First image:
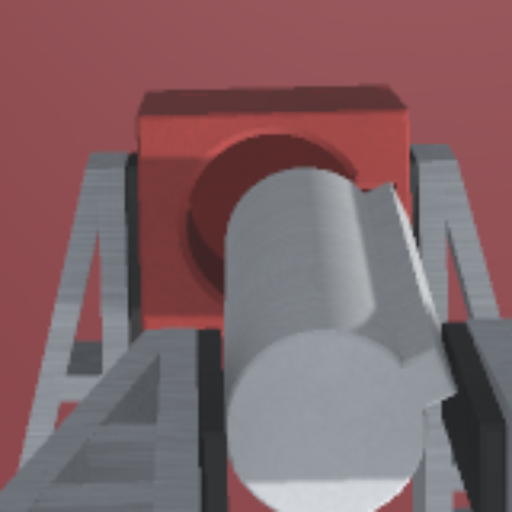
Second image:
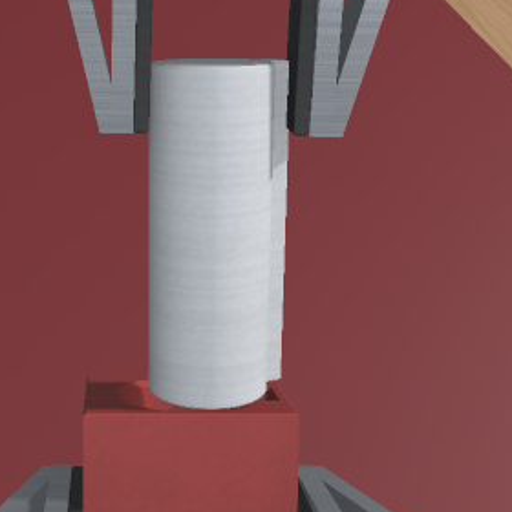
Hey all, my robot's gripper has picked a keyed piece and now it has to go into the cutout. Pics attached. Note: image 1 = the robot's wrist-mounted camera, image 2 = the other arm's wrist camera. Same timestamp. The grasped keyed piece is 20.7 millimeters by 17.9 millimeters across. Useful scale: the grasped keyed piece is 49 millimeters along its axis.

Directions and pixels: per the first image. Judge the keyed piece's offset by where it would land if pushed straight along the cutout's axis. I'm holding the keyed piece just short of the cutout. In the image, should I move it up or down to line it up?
up
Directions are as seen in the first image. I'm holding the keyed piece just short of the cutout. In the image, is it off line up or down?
down
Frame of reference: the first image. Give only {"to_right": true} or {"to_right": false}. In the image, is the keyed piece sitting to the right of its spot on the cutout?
{"to_right": true}
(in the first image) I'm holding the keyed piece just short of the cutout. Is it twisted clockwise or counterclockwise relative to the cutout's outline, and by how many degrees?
Counterclockwise, 25 degrees.
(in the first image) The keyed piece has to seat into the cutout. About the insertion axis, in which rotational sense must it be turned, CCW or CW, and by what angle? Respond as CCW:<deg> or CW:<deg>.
CW:25
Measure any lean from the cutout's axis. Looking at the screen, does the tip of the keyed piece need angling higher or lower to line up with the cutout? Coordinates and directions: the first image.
Lower
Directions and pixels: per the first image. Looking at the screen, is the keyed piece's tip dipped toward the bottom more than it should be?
No
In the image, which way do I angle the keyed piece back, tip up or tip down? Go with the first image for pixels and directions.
Tip down
